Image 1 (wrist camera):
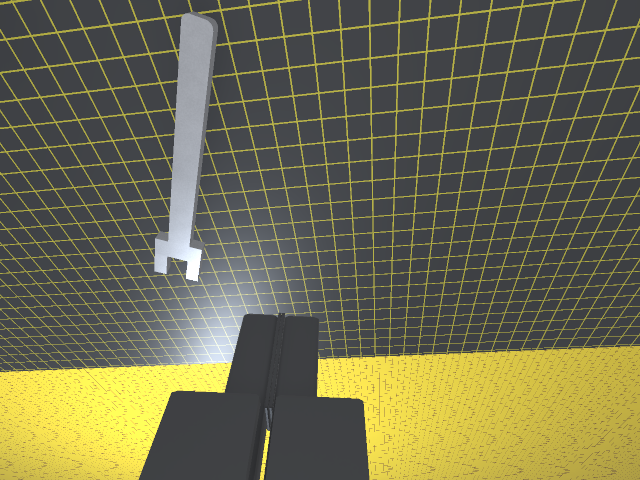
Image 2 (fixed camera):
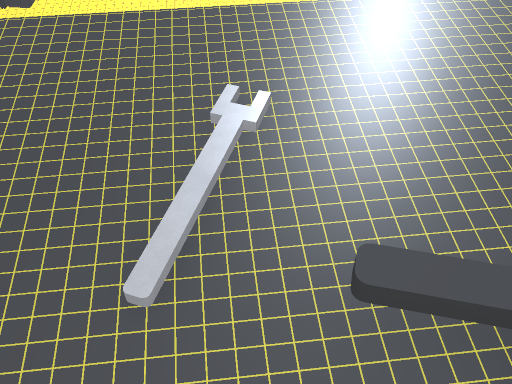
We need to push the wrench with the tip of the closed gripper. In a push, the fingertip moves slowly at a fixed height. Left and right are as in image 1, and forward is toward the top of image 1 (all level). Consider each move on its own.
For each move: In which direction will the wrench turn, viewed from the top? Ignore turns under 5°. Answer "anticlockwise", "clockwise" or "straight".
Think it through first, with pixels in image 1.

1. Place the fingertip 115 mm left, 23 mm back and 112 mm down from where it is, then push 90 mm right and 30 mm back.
Center of mass: [185, 187]
Path: [123, 199] to [269, 238]
Looking along the push, its line passes 22 mm right of the center of mass.
Pushing on the right turns it counterclockwise.
Answer: anticlockwise

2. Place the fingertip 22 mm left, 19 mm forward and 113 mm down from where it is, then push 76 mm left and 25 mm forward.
Center of mass: [185, 187]
Path: [262, 135] to [108, 86]
Looking along the push, its line passes 48 mm right of the center of mass.
Pushing on the right turns it counterclockwise.
Answer: anticlockwise

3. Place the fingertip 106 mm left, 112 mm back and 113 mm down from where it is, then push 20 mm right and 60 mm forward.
Center of mass: [185, 187]
Path: [176, 294] to [181, 236]
The line of the push goes through the center of mass.
That leaves almost no lever to turn it.
Answer: straight
